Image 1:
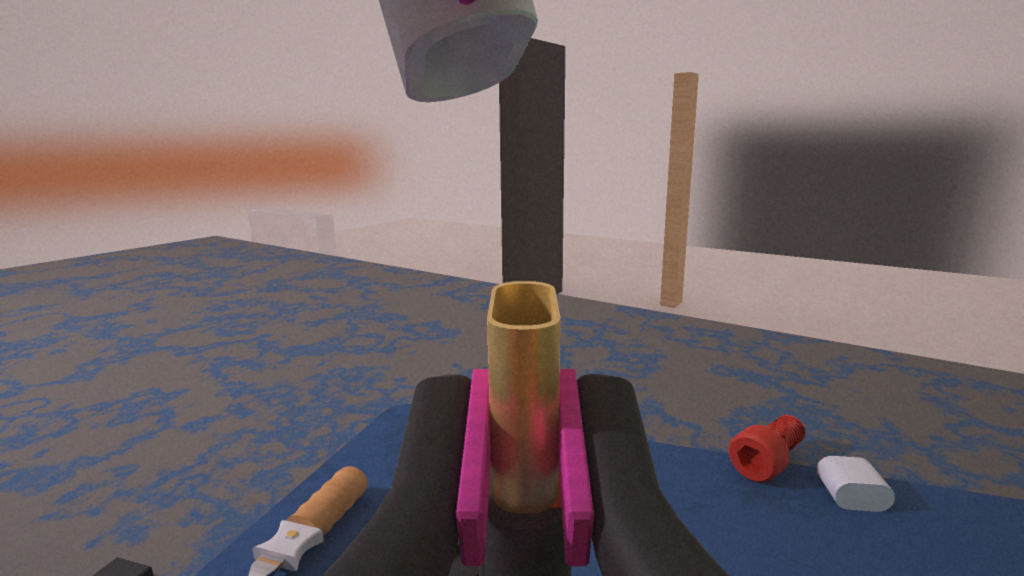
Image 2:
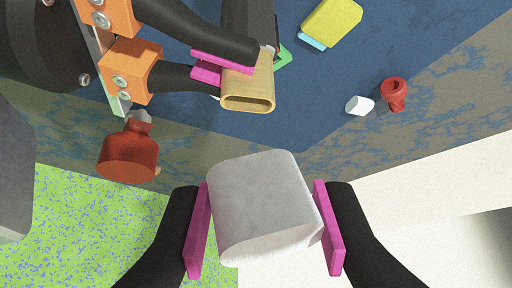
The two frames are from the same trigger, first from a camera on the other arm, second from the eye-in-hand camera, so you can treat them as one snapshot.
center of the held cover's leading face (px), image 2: (250, 170)
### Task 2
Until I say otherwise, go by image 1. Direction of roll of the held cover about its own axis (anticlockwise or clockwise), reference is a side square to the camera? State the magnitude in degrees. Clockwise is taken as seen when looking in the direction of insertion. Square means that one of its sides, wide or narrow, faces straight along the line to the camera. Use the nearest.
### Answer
11.1 deg anticlockwise
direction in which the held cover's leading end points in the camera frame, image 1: [0.27, 0.96, 0.08]
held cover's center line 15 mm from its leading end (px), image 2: (265, 218)
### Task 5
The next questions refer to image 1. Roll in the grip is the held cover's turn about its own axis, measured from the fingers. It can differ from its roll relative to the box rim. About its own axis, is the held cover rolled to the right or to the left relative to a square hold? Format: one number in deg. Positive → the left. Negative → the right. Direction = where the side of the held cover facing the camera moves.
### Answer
-1.6
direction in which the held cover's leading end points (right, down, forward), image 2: [-0.25, -0.70, 0.67]
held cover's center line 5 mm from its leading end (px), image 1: (454, 20)
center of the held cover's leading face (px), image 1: (466, 65)
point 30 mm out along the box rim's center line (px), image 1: (522, 42)
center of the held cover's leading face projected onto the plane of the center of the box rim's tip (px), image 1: (474, 303)
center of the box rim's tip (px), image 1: (523, 302)
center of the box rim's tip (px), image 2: (247, 104)
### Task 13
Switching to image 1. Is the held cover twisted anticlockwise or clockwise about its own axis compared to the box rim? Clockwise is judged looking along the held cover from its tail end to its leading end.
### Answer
anticlockwise
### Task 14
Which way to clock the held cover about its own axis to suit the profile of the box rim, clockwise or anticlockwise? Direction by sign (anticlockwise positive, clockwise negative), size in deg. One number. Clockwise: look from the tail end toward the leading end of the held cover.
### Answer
-13.4
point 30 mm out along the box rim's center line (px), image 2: (247, 186)
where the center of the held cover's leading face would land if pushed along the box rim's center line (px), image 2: (250, 92)
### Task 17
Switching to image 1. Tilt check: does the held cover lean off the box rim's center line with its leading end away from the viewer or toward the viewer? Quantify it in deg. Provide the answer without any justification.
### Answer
11.9 deg toward
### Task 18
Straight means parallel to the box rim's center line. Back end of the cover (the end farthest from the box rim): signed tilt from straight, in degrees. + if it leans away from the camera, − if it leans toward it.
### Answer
11.9°
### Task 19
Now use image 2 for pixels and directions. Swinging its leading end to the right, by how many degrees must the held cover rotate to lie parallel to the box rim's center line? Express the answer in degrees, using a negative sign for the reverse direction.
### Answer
13.5
